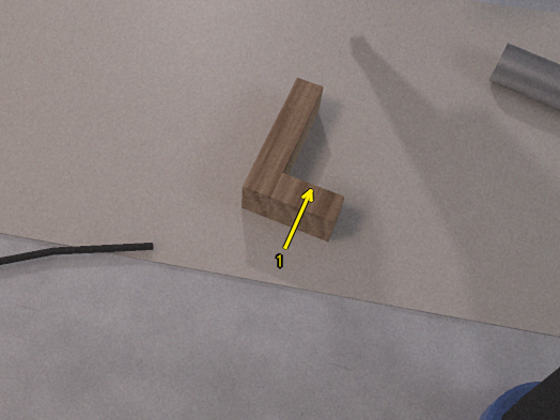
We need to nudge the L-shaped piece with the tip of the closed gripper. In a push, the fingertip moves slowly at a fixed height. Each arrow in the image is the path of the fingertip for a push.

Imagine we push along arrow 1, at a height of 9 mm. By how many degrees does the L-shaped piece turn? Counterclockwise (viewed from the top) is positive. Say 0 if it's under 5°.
25
